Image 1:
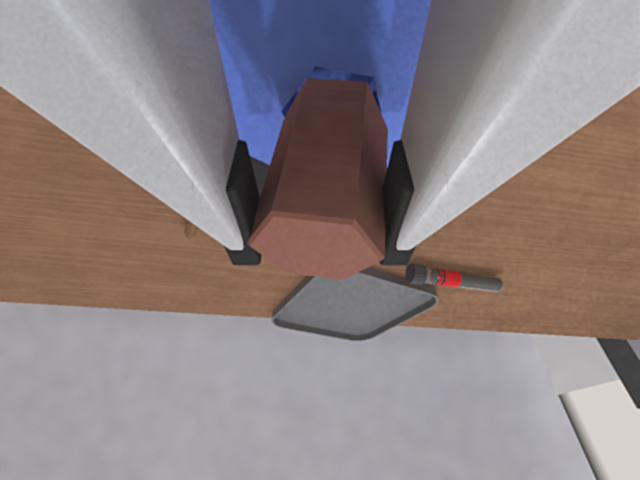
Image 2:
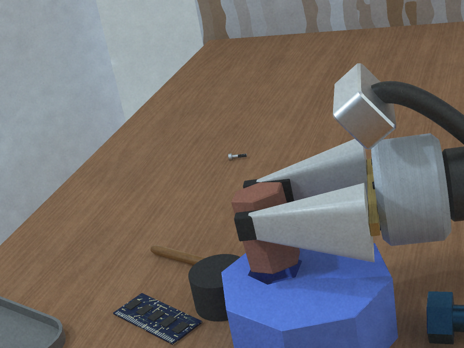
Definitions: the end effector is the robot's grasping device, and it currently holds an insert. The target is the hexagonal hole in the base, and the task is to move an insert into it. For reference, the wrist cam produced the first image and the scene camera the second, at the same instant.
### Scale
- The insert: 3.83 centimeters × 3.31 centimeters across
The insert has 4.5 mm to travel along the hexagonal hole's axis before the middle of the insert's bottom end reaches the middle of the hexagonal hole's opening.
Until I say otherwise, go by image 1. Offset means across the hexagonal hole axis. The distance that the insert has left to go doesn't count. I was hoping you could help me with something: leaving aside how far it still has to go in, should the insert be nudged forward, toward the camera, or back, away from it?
back
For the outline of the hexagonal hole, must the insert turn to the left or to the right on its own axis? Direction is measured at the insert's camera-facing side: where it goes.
right
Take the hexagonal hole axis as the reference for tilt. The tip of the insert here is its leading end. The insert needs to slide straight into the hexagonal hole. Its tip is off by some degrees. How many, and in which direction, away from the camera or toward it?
6 degrees, toward the camera.
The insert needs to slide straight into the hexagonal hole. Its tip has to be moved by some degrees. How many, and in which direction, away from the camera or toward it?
6 degrees, away from the camera.
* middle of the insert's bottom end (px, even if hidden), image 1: [335, 122]
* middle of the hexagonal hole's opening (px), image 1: [334, 119]
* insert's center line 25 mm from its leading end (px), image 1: [327, 173]
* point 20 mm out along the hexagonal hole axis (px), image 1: [336, 151]
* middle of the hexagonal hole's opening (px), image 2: [275, 268]
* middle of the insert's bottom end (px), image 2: [276, 262]
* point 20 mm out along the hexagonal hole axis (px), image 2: [270, 244]
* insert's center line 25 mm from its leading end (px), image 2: [267, 230]
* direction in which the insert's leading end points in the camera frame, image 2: [0.27, 0.92, 0.28]
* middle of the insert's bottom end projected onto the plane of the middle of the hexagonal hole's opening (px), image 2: [277, 268]
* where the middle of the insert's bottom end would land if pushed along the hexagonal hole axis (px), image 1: [334, 115]
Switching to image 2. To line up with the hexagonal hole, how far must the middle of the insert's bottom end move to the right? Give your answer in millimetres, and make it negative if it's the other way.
-1.4
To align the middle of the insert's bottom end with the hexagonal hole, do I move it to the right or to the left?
left
